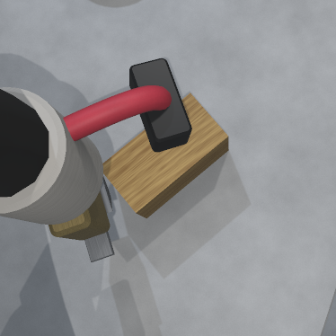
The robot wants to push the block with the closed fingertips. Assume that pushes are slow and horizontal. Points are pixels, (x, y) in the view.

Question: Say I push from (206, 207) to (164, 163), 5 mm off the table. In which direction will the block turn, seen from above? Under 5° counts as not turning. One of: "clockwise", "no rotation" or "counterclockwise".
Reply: clockwise
